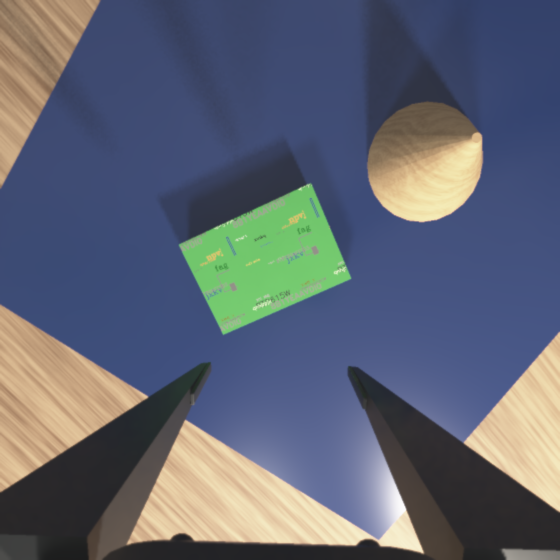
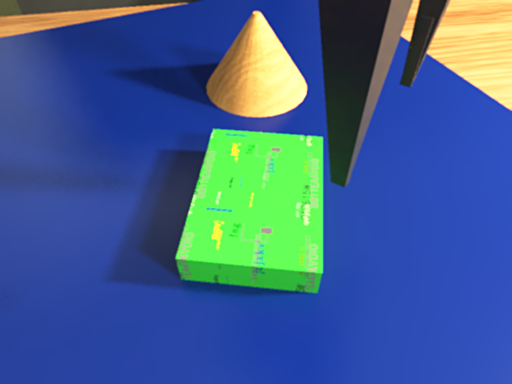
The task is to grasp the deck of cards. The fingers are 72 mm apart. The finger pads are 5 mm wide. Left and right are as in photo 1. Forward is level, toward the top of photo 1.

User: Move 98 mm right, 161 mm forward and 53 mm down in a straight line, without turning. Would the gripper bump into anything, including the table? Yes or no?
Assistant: Yes
